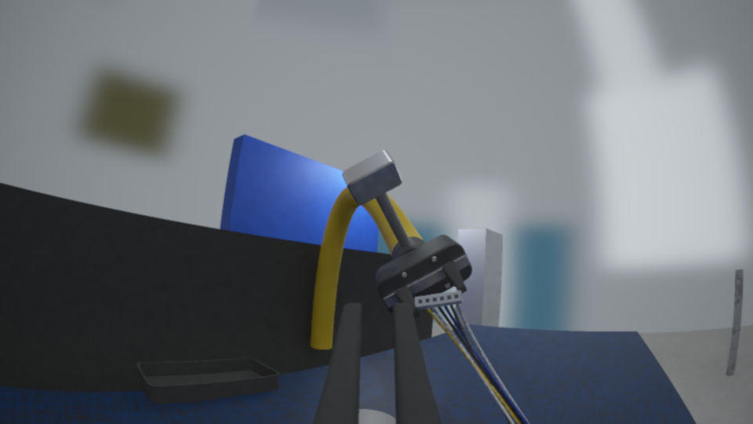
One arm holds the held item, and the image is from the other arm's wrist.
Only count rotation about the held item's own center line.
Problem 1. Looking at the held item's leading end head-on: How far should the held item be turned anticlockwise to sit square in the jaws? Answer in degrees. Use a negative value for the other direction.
21
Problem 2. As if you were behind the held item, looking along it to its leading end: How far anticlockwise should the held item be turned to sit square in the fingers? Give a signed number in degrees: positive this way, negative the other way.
-21
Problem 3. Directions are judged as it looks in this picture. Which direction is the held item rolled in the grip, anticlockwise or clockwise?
clockwise
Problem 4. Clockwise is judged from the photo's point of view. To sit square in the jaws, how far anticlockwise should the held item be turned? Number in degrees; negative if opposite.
21
